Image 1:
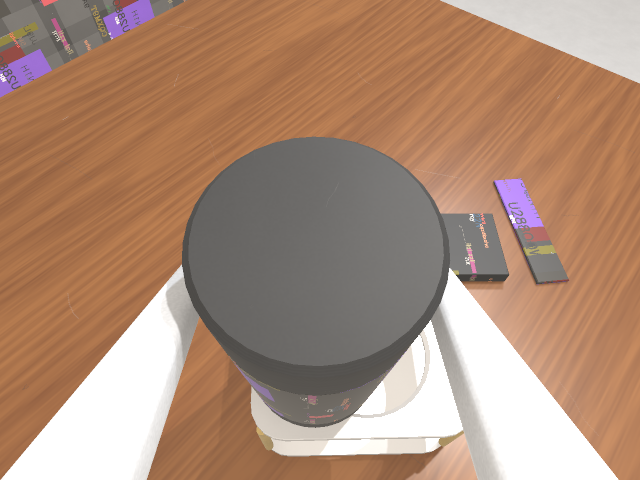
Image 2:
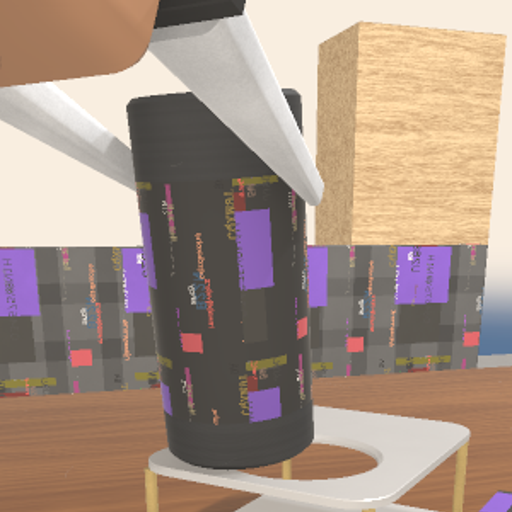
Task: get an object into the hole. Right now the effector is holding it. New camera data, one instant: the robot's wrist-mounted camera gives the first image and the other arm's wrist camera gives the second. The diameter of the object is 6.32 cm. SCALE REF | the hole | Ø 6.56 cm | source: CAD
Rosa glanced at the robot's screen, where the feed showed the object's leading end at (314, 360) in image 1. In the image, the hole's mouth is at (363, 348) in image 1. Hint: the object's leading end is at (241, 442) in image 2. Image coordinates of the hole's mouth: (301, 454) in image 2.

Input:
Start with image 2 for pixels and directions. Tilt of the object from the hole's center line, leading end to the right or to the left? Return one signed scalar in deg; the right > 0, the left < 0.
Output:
3.4

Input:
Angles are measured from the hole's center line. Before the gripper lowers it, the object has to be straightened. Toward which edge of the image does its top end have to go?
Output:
Right

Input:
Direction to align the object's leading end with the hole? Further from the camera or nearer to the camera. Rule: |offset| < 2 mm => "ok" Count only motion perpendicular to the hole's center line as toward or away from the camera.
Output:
Nearer

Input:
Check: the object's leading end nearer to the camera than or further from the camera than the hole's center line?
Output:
Further

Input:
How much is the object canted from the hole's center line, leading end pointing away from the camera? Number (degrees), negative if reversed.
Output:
5.8

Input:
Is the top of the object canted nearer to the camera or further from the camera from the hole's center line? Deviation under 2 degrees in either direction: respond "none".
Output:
Nearer
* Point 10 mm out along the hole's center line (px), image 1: (365, 341)
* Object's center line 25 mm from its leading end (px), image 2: (237, 387)
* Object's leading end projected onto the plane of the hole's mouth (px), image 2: (241, 450)
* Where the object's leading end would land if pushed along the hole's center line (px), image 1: (314, 363)

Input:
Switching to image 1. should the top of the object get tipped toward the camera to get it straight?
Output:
no

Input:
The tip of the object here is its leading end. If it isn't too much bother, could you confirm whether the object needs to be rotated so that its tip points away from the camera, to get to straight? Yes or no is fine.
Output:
No
